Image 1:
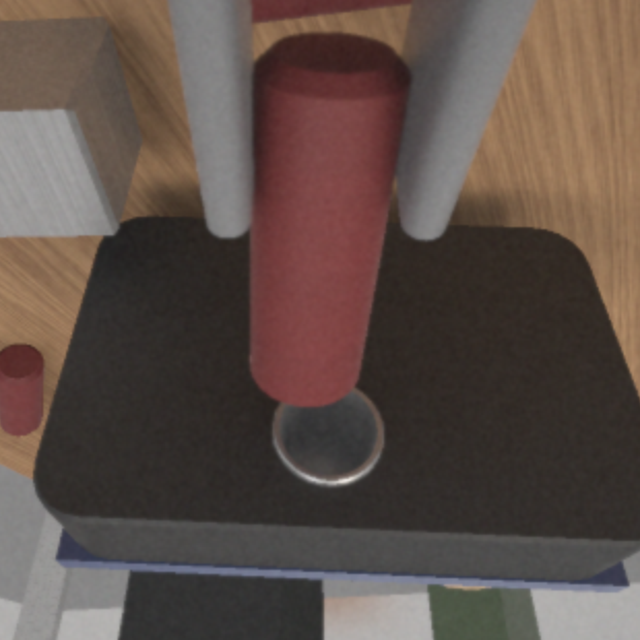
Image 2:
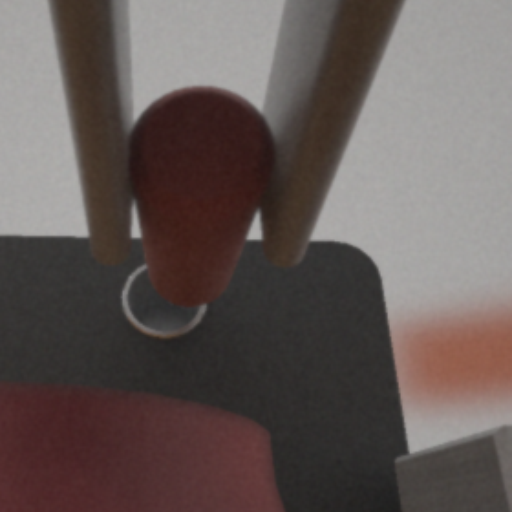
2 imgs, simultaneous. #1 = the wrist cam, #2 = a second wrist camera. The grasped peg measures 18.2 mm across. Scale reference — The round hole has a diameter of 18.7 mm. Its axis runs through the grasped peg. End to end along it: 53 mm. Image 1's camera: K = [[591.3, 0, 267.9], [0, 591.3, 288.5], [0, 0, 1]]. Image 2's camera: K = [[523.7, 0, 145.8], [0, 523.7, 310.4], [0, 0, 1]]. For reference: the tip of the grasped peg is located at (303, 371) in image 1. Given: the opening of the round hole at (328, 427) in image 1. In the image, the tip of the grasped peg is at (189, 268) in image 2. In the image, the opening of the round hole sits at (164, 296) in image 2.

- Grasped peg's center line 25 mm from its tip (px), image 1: (315, 252)
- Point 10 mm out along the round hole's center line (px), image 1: (332, 403)
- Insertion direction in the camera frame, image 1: [0.00, 0.61, 0.79]
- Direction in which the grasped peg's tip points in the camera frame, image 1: [-0.02, 0.77, 0.64]
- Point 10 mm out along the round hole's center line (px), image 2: (164, 278)
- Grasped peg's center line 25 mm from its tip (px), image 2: (193, 227)
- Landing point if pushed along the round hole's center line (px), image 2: (186, 302)
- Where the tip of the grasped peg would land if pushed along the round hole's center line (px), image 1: (299, 419)
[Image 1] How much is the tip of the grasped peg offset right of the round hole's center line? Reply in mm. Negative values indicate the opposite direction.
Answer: -5.7
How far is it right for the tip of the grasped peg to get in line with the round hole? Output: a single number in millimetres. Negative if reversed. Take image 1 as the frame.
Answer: 5.7
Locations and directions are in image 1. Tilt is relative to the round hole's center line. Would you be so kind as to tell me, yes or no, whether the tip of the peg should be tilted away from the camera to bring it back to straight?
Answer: Yes
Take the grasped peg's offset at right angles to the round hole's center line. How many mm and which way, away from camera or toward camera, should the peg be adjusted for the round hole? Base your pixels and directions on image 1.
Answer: 0.8 mm toward the camera.
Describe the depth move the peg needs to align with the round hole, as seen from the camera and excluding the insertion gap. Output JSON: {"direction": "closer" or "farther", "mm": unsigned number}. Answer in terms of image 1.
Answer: {"direction": "closer", "mm": 0.8}
